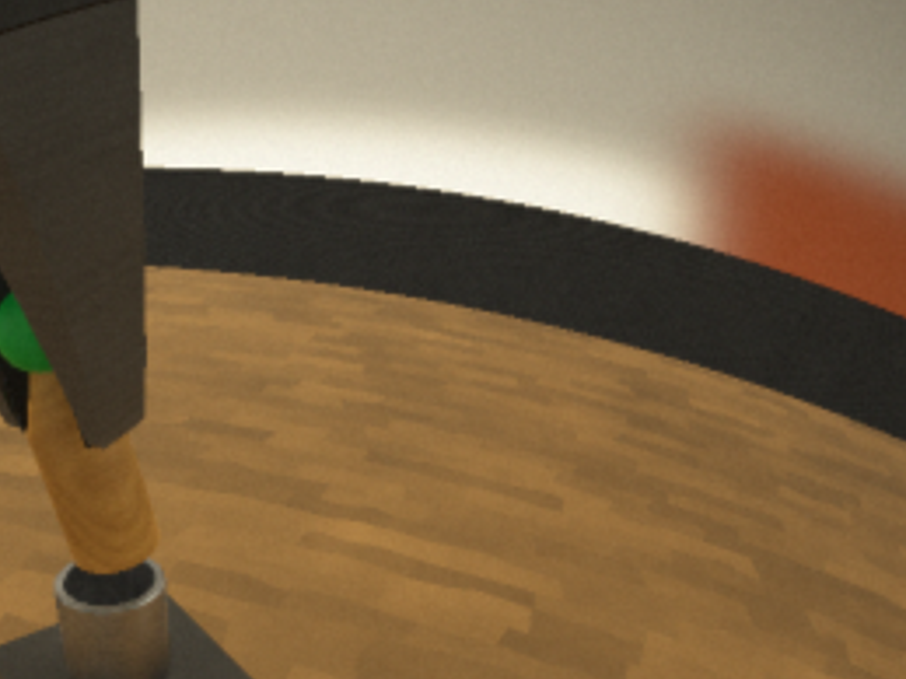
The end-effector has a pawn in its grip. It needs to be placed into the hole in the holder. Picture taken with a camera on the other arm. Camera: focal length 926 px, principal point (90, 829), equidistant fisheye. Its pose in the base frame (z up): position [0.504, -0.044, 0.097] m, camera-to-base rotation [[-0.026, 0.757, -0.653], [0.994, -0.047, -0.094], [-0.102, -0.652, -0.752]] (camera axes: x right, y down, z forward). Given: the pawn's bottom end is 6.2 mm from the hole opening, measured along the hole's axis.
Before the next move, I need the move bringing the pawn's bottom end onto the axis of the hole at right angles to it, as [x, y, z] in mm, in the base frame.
[0.7, -1.9, 0.0]
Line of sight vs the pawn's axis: 56°
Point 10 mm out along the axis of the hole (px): (103, 532)
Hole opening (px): (109, 579)
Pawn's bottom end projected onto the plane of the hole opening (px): (119, 576)

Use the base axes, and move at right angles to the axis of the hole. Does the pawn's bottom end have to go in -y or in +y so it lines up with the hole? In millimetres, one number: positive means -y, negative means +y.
1.9
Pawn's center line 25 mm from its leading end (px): (76, 427)
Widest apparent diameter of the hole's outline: 93 px
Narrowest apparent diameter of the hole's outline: 51 px

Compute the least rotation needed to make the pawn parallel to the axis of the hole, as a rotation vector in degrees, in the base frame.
[-10, -4, 0]

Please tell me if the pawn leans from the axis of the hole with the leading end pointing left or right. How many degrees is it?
Right, 10°
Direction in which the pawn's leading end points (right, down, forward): [0.28, 0.58, 0.76]
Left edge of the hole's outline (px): (62, 584)
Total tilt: 11°
